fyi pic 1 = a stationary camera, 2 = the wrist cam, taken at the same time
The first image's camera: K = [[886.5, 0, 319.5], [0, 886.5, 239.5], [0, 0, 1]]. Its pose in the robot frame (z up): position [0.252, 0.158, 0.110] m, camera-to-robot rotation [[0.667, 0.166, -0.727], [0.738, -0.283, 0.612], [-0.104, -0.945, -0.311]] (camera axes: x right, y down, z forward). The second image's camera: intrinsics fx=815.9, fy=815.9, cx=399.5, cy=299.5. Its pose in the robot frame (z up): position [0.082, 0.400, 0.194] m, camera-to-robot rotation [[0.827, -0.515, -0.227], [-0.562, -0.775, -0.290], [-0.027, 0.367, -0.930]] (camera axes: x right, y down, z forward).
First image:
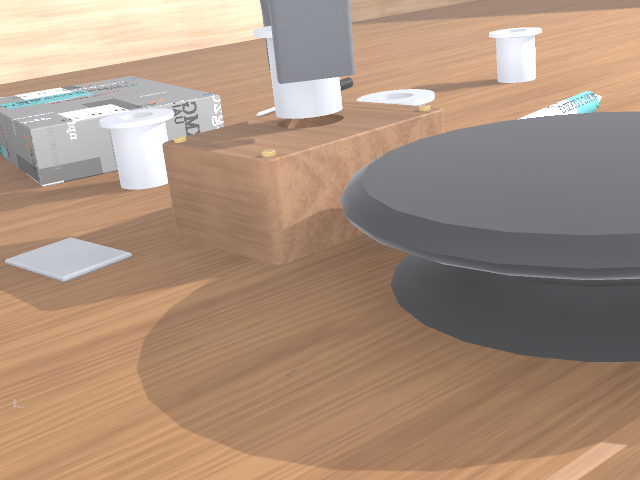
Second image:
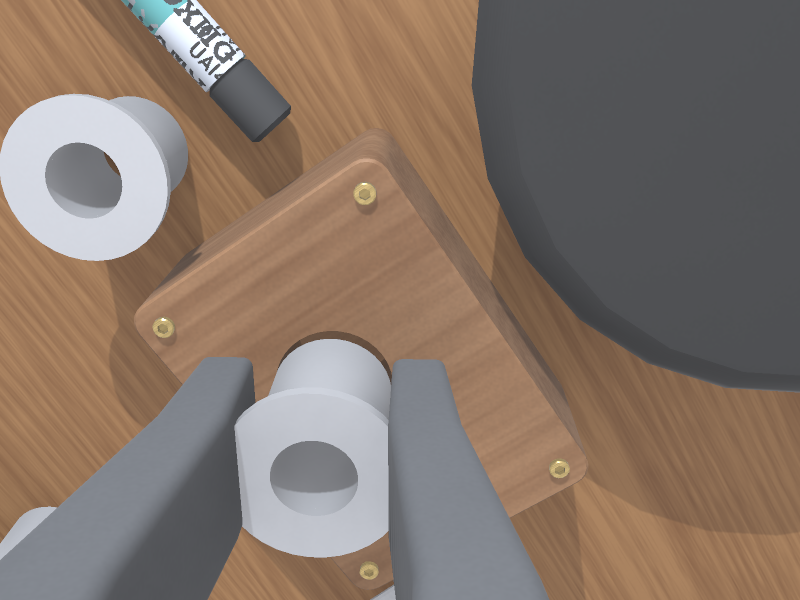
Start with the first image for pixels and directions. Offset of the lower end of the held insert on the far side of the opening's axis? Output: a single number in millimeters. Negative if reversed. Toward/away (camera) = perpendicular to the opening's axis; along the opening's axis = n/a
0.0
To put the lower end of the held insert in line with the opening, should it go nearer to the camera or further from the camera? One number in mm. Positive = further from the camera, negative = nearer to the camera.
0.0
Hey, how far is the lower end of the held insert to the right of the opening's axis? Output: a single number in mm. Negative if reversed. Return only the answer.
-0.1
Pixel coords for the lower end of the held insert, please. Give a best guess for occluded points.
(309, 111)
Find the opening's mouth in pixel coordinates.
(310, 121)
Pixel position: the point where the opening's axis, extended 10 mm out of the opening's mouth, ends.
(307, 91)
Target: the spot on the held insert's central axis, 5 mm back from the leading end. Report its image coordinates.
(307, 96)
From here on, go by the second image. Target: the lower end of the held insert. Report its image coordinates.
(332, 392)
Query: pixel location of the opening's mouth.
(334, 384)
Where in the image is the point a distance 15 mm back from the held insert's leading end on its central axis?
(323, 434)
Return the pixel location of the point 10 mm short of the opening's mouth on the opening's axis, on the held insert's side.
(328, 410)
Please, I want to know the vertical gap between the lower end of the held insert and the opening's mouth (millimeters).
3.2
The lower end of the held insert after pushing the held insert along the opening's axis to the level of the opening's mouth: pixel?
(334, 385)
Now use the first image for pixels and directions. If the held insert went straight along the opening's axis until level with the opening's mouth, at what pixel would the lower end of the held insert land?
(310, 121)
